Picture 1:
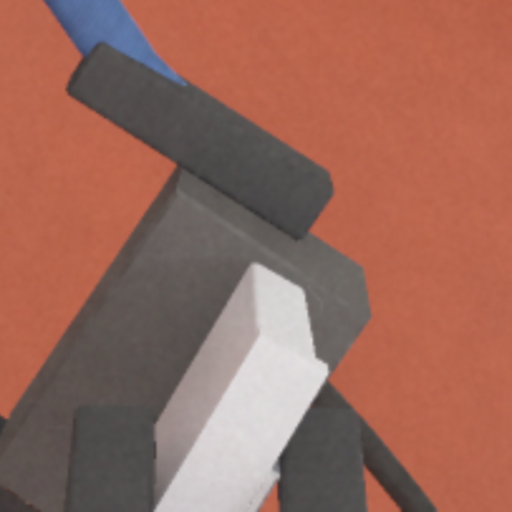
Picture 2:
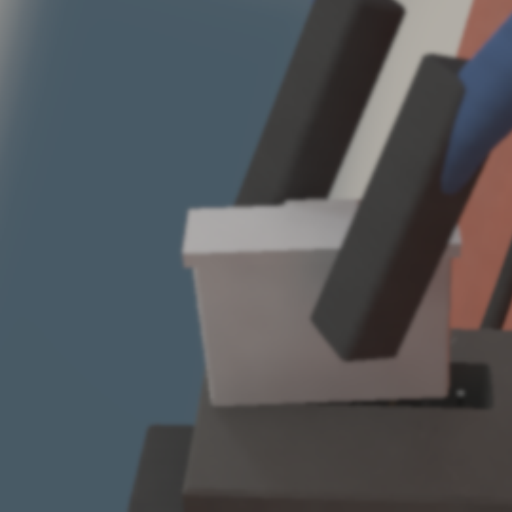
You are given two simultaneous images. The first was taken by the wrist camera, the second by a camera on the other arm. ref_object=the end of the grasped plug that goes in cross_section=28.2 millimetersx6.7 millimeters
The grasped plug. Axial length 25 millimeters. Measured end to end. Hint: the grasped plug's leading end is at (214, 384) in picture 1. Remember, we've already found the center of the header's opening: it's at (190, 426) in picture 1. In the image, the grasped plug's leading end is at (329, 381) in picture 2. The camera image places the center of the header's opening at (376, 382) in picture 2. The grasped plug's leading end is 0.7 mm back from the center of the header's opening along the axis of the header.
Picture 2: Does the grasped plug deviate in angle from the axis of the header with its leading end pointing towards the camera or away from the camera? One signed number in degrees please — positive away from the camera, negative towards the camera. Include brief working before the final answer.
If it were straight, the grasped plug would be seen about 39° from end-on
It's seen about 41° from end-on
Its back end leans 41 - 39 = 2° away from the camera, so its leading end points towards the camera
So: -2
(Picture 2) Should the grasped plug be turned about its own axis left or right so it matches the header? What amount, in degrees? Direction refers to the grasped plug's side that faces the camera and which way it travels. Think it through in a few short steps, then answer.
Across its leading end, its midline runs from (213, 385) to (445, 376)
Matched to the header, that would run from (214, 380) to (446, 381)
So it's rolled about 3° right
So: left, 3°
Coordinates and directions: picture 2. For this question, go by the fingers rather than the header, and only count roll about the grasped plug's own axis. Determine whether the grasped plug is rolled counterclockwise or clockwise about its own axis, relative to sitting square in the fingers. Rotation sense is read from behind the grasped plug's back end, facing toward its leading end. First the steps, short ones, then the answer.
Across its leading end, its midline runs from (213, 385) to (445, 376)
Square in the fingers, that would run from (224, 432) to (425, 334)
So it's rolled about 30° clockwise
So: clockwise
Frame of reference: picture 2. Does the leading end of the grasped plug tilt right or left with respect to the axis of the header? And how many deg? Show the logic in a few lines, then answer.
Leading end at (329, 381)
20 mm back along its center line: (323, 258)
If it were straight, that would be at (330, 262)
The difference has a component of 6.6 px left
At about 8.98 px/mm, that's 6.6 / 8.98 = 0.7 mm
Its back end leans asin(0.7 / 20) = 2° that way, so its leading end points right
So: right, 2°
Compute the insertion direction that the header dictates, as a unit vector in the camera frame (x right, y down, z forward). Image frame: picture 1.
[0.06, -0.09, 0.99]
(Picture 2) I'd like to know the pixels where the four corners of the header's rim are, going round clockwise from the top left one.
(262, 356), (490, 363), (494, 409), (256, 402)
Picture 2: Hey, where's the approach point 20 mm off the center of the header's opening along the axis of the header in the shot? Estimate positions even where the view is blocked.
(380, 265)
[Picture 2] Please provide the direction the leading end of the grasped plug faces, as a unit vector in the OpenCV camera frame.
[0.01, 0.84, 0.54]
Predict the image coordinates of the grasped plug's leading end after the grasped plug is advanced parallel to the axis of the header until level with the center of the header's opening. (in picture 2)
(329, 385)
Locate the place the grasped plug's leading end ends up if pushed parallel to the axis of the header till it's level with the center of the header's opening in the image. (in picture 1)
(214, 382)
